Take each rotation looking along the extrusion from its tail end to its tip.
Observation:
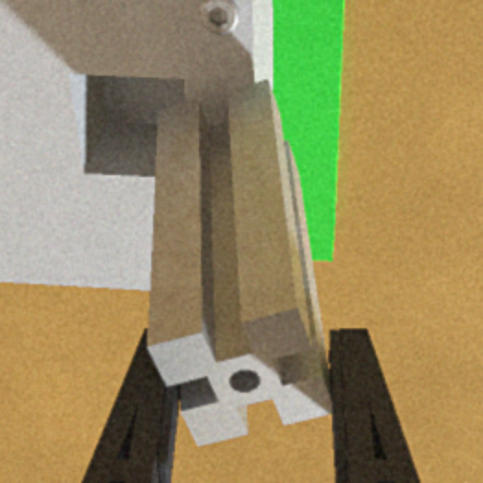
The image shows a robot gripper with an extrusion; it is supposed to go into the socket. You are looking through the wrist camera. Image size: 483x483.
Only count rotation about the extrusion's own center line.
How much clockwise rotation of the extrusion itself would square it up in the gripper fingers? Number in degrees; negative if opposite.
+16
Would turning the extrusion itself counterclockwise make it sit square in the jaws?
No
